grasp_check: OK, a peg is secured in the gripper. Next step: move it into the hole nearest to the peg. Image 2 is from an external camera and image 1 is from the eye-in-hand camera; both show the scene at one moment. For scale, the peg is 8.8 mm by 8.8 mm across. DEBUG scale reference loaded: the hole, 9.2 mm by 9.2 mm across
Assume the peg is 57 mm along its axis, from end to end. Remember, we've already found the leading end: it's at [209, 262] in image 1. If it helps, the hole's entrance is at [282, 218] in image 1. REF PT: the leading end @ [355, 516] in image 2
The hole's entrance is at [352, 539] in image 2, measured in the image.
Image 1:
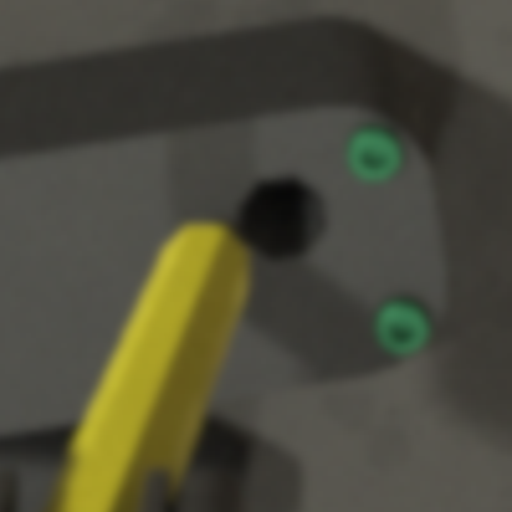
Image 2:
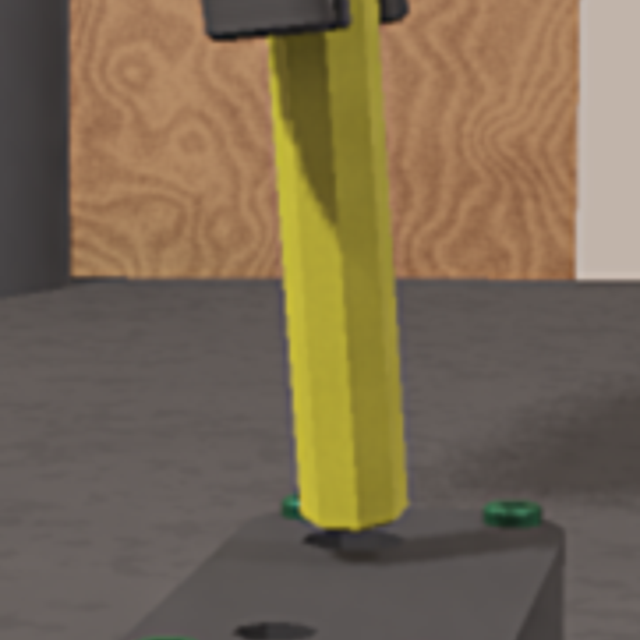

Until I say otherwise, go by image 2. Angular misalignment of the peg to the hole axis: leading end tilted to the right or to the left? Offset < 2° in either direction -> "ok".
Right
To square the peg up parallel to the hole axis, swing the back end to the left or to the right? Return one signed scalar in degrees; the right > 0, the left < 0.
+4
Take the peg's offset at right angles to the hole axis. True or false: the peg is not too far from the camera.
True
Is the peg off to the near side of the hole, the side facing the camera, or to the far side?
near
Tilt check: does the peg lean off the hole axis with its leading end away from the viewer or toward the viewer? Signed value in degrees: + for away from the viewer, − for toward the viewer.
+9
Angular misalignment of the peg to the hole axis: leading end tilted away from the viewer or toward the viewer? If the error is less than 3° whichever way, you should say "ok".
Away
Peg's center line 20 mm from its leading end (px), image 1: [164, 371]
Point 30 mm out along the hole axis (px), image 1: [284, 386]
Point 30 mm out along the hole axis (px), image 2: [355, 215]
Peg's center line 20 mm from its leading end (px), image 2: [341, 301]
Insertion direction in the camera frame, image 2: [-0.01, 0.99, 0.13]
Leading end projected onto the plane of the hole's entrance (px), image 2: [355, 558]
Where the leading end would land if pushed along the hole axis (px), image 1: [210, 244]
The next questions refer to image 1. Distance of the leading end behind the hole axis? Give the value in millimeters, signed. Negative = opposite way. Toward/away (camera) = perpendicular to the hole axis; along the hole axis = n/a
+3.1
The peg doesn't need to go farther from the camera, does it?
No, it doesn't.
